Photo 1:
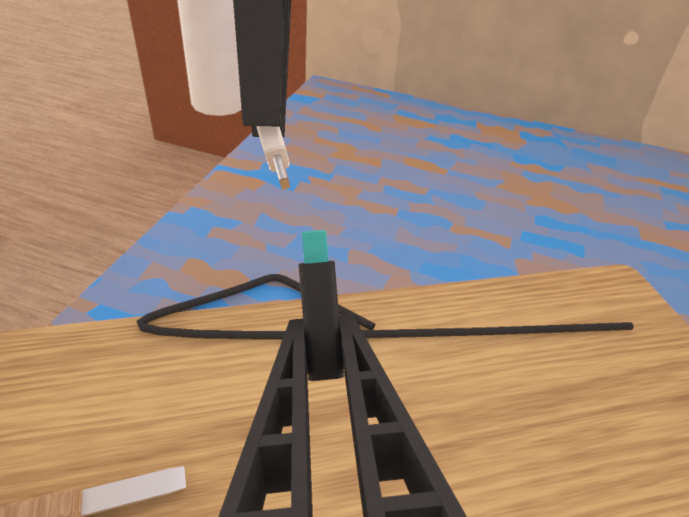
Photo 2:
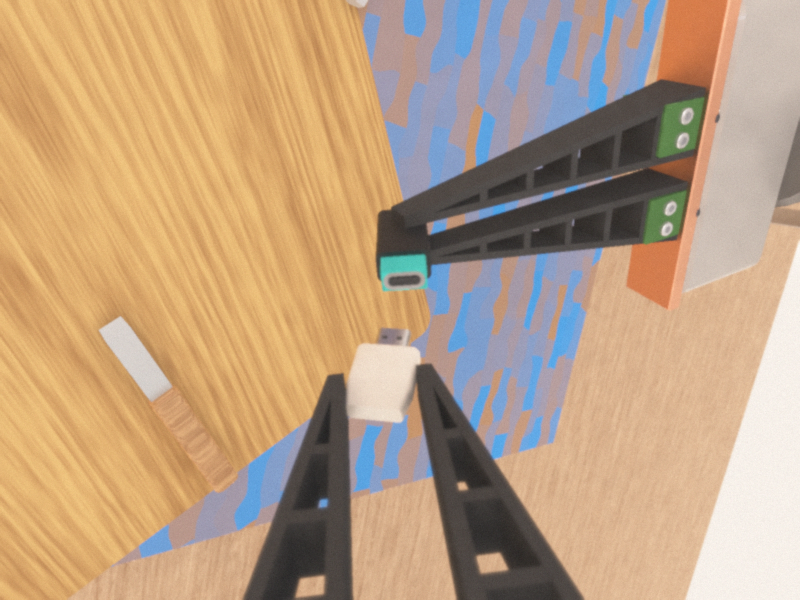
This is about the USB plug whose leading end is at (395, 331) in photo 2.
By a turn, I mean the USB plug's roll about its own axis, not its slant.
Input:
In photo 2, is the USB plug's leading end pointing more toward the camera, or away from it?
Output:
Away
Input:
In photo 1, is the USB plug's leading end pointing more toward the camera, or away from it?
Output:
Toward
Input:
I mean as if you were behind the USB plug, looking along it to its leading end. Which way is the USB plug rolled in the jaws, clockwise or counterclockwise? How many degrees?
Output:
3° counterclockwise
